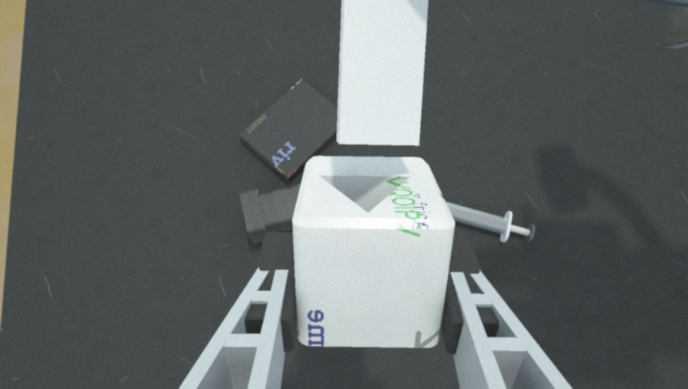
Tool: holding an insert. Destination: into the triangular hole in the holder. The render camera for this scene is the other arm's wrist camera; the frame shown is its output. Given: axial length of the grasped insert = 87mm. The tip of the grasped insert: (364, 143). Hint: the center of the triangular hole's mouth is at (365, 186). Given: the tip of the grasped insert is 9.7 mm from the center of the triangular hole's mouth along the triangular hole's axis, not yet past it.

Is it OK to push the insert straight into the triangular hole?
No. Swing the insert's tail end 17° towards the camera, pivoting on its leading end. Roll it 28° counterclockwise, as seen from its tail end. Move the insert 0.5 mm right and 3.5 mm towards the camera. Then guide it straight in.
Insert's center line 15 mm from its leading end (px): (367, 77)
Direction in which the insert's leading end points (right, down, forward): [-0.04, 0.99, 0.15]
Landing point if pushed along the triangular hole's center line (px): (363, 181)
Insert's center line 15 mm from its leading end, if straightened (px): (367, 78)
